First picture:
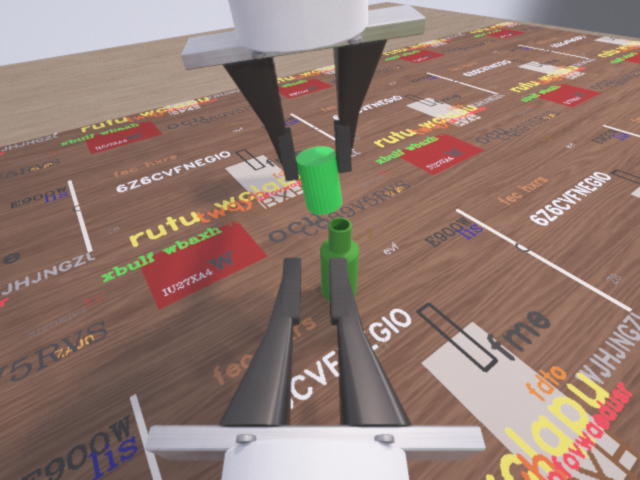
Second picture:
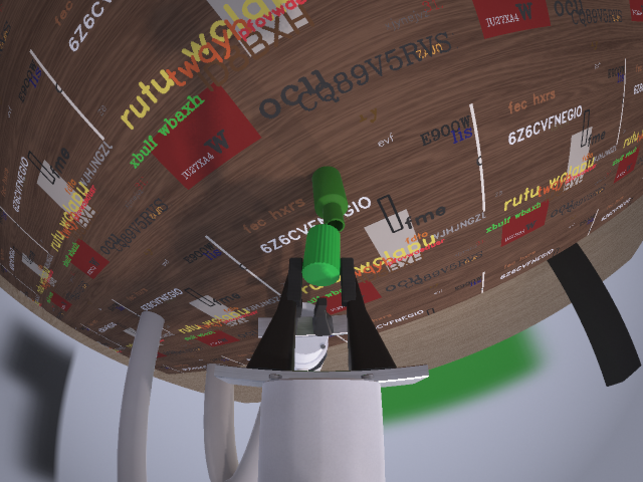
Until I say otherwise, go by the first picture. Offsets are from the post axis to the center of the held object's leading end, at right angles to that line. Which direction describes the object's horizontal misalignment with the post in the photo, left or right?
Left

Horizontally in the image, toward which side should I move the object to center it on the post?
The right.

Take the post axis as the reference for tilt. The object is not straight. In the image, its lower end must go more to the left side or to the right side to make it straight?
left

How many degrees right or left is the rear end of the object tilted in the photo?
8° left.

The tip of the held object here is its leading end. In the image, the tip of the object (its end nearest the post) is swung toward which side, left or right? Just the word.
right

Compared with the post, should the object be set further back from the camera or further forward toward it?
Further forward

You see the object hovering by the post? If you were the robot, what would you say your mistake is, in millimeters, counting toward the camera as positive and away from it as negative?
-2.8 mm

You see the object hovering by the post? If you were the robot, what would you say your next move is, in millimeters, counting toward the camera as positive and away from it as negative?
+2.8 mm
